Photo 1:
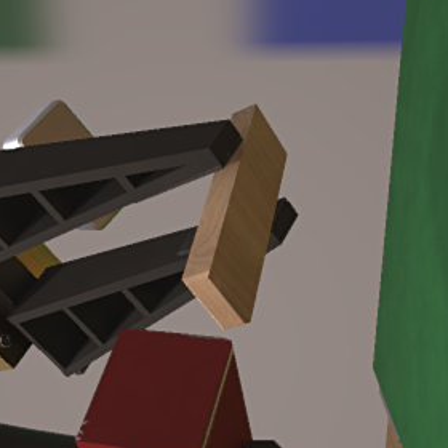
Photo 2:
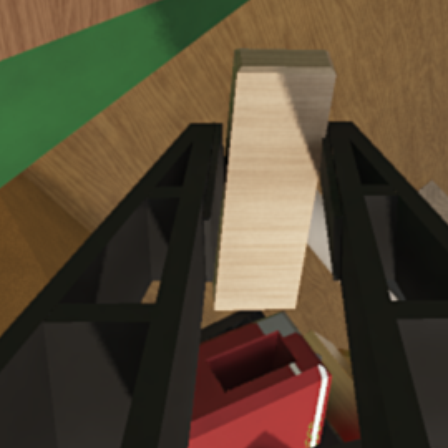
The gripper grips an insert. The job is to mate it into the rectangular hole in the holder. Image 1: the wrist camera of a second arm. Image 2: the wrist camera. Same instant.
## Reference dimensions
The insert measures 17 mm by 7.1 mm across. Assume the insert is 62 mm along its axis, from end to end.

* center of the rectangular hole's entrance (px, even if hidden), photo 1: (190, 375)
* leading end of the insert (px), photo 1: (216, 304)
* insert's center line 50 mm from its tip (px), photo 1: (253, 159)
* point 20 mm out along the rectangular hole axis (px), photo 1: (215, 300)
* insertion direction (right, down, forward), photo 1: [-0.27, 0.78, -0.56]
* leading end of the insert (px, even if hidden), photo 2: (253, 298)
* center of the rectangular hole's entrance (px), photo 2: (252, 360)
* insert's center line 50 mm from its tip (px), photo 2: (277, 111)
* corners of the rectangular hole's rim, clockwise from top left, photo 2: (207, 360), (277, 331), (297, 359), (225, 390)
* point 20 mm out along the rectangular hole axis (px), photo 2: (260, 296)
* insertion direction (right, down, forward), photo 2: [-0.09, 0.88, 0.47]
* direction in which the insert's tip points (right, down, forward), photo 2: [-0.10, 0.85, 0.52]
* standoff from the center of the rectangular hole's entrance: 21 mm
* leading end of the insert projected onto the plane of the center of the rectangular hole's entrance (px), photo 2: (245, 364)
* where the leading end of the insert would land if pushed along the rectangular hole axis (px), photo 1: (190, 381)
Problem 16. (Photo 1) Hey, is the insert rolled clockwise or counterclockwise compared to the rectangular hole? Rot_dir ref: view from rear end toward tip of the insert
clockwise
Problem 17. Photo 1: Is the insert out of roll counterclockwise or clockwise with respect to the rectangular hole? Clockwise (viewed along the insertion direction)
clockwise
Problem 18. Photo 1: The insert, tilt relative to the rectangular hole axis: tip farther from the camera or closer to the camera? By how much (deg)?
closer, 3°
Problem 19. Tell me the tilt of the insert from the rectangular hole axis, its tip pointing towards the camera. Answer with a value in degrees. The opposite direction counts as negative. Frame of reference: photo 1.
3
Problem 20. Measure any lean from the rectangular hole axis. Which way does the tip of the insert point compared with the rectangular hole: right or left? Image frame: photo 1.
Right
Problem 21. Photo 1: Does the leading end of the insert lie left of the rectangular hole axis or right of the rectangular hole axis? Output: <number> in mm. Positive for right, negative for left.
0
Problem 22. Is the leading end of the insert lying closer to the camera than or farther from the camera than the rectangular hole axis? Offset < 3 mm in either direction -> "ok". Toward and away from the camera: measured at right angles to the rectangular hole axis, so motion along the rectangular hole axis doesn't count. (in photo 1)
ok
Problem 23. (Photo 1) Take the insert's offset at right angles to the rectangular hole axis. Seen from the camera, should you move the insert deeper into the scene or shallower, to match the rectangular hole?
Shallower
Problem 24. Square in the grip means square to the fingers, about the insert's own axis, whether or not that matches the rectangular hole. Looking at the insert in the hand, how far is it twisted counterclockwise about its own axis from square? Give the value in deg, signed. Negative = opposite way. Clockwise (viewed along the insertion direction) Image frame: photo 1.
6
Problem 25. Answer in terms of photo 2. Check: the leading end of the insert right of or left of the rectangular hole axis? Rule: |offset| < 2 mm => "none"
none
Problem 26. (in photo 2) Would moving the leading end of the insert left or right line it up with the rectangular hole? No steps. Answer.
right
